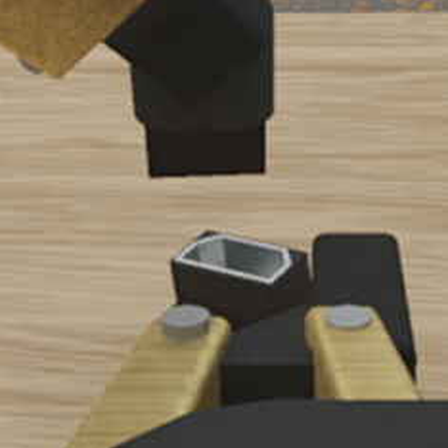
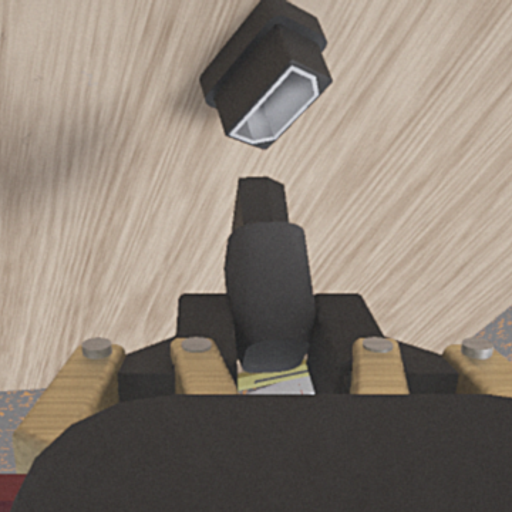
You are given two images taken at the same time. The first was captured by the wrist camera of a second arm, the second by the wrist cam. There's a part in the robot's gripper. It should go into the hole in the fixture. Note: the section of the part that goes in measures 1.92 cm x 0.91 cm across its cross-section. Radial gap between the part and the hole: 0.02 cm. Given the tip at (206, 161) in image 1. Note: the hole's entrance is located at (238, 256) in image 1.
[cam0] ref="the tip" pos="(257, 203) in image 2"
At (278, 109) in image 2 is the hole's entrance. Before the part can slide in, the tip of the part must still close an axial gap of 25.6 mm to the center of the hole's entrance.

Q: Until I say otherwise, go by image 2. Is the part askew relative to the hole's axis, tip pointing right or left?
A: Right

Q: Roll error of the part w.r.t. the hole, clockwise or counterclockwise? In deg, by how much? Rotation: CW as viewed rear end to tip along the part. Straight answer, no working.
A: 35.1° counterclockwise

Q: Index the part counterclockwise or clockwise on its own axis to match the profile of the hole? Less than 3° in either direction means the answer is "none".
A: Clockwise

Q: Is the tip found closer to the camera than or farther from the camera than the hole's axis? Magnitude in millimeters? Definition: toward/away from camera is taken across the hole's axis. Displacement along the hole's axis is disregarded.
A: 5.9 mm closer

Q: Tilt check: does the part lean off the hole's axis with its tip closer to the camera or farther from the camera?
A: Closer

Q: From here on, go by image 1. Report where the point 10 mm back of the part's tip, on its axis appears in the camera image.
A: (204, 109)

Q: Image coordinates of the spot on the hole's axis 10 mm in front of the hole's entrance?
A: (231, 209)

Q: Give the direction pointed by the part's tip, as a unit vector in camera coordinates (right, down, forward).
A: [-0.02, 0.75, 0.66]

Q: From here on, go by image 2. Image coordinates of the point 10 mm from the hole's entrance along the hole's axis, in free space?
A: (290, 144)

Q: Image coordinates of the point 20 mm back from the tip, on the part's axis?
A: (267, 294)

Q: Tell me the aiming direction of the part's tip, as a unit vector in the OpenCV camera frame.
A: [-0.07, -0.93, 0.37]

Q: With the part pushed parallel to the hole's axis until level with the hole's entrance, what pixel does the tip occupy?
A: (227, 109)

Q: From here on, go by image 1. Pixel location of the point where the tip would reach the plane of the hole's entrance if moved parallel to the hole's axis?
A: (226, 291)
